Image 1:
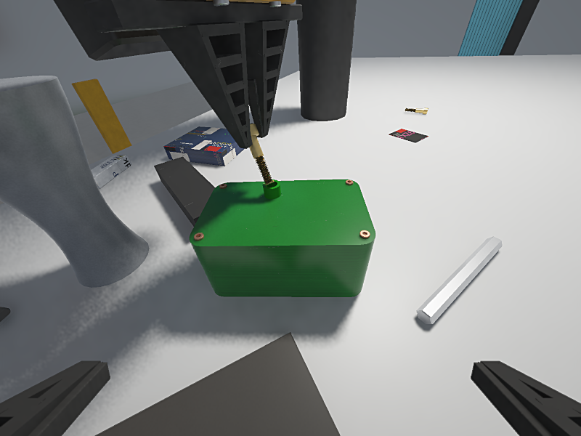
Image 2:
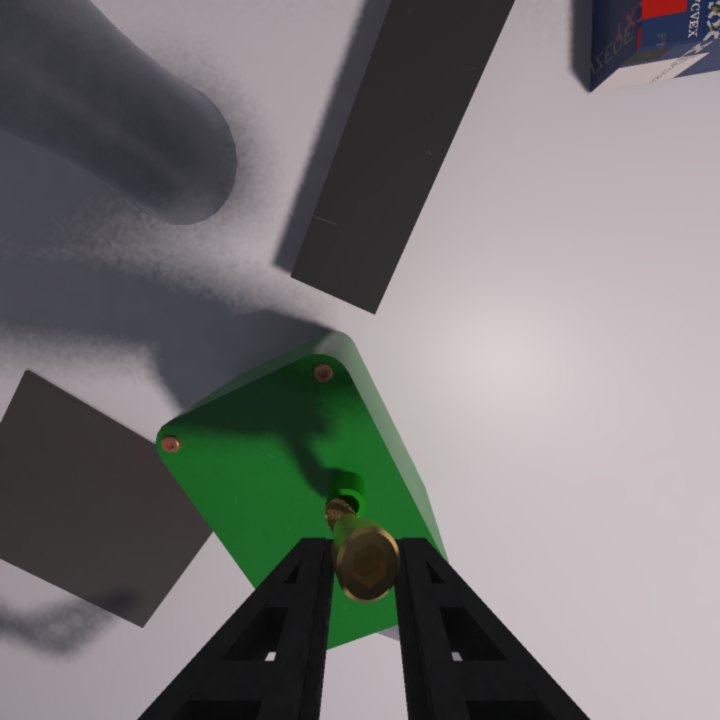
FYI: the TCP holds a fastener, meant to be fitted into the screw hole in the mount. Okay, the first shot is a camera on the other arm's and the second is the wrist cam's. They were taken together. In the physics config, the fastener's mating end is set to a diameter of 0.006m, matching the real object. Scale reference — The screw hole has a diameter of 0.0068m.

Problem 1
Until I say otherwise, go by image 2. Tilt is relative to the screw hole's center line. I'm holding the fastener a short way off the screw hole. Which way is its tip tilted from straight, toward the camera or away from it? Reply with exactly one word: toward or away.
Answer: away
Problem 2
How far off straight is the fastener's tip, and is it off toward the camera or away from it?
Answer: 30°, away from the camera
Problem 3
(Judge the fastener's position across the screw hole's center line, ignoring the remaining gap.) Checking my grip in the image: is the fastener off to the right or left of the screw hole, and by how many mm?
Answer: Left, 2 mm
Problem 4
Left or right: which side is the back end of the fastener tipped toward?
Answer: Right
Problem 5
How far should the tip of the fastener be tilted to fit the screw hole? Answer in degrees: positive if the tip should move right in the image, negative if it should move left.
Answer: +10°
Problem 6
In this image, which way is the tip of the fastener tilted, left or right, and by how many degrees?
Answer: Left, 10 degrees
